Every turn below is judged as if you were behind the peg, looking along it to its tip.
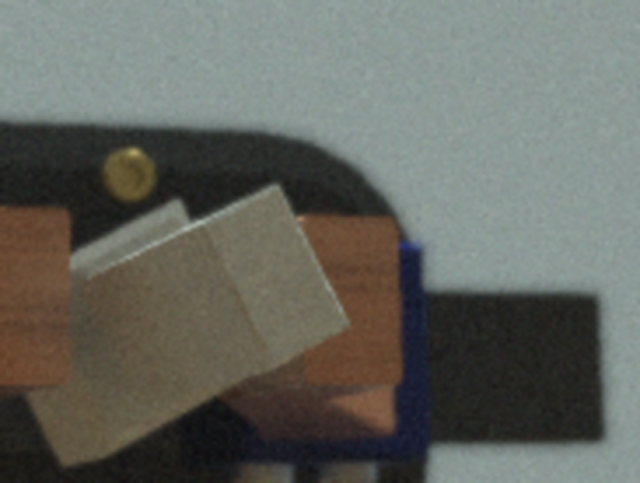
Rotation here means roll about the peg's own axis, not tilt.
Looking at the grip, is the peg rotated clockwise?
Yes

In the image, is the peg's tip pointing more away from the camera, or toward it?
Toward
